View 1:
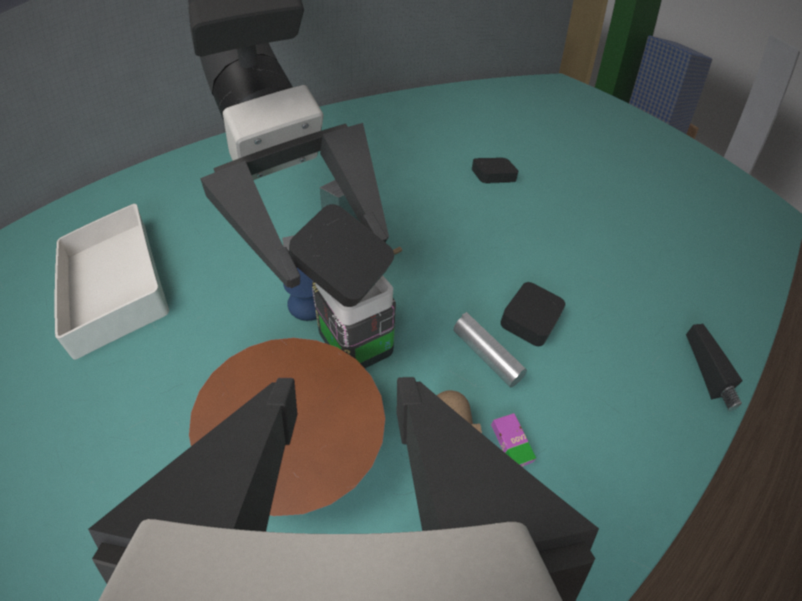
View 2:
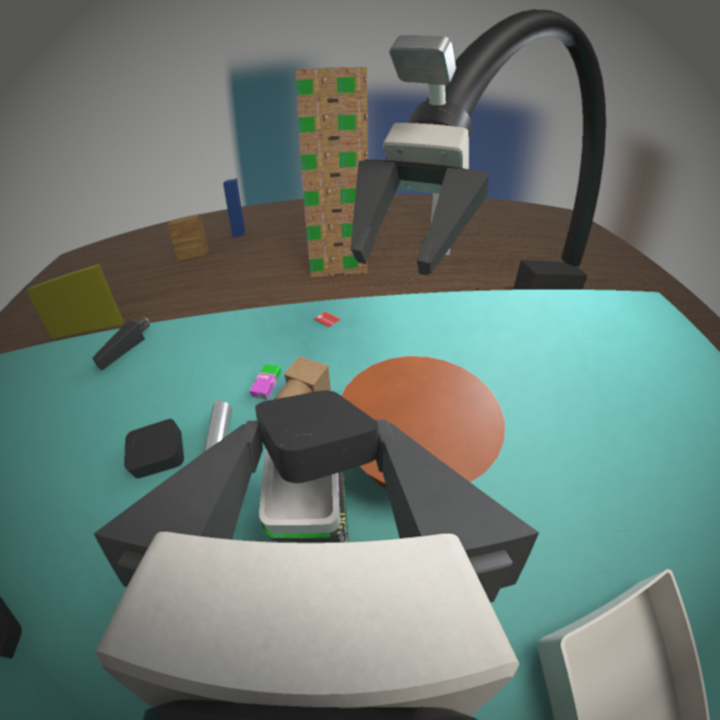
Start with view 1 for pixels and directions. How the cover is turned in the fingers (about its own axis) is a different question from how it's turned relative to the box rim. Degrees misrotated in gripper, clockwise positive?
-23°
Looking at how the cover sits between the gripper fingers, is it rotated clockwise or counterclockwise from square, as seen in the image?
Counterclockwise
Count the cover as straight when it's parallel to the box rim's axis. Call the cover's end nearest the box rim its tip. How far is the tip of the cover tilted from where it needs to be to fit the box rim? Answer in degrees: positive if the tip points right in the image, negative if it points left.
-10°
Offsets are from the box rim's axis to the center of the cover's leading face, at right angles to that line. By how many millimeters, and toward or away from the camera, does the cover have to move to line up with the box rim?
10 mm away from the camera.
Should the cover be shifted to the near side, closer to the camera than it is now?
No
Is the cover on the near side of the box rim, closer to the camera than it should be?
Yes
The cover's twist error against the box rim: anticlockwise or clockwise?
The twist error is anticlockwise.
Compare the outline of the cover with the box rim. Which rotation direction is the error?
Counterclockwise
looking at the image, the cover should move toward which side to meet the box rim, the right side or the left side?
the right side
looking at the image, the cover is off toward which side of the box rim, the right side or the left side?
the left side
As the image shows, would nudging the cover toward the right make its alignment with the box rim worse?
No
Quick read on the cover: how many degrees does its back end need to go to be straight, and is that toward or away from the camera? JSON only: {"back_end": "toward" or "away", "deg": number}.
{"back_end": "away", "deg": 25}
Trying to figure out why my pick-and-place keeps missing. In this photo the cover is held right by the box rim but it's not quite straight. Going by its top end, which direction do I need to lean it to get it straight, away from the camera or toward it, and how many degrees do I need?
Away from the camera, 25°
